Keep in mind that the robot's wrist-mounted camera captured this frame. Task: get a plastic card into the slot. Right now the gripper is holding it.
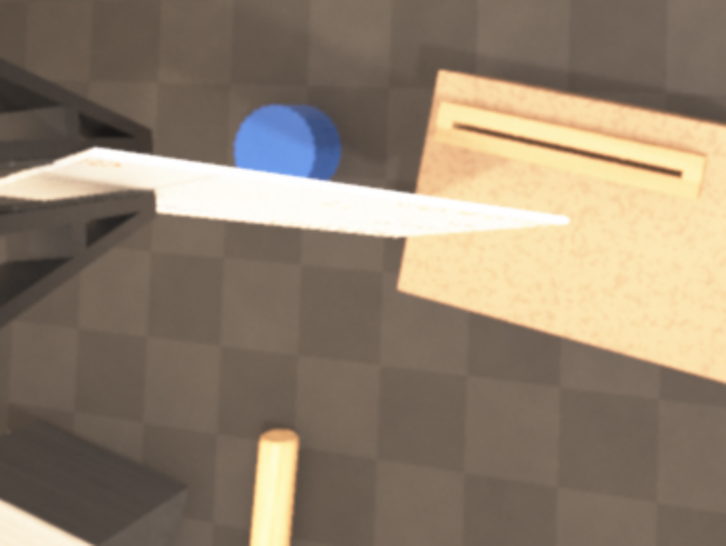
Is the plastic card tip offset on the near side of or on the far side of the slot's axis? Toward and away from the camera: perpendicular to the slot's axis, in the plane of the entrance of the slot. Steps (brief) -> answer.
Leading end at (473, 228), slot at (562, 148)
Gap along the axis ≈ 17.2 mm
Pushed straight in, it lands at (497, 218)
Its miss has a component of 81.9 px to the far side
Scale that way ≈ 4.18 px/mm
Offset = 81.9 / 4.18 = 19.6 mm
So: Far side
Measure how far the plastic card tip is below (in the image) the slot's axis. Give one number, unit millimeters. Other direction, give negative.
+11.0
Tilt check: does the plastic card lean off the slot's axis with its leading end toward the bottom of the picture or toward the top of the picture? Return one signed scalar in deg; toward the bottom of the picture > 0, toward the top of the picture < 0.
+19
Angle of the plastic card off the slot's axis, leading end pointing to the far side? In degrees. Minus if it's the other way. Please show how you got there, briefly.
Leading end at (473, 228)
50 mm back along its center line: (256, 202)
If it were straight, that would be at (366, 270)
The difference has a component of 112.6 px to the far side
At about 5.47 px/mm, that's 112.6 / 5.47 = 20.6 mm
Its rear end leans asin(20.6 / 50) = 24° that way, so its leading end points to the near side
So: -24
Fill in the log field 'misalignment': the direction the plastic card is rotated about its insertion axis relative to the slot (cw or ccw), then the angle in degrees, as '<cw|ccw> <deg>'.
ccw 17
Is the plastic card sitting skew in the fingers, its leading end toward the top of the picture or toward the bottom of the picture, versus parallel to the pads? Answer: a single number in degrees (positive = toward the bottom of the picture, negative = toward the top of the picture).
+13
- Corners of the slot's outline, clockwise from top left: (455, 121), (679, 170), (678, 177), (453, 128)
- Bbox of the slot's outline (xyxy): [453, 121, 679, 177]
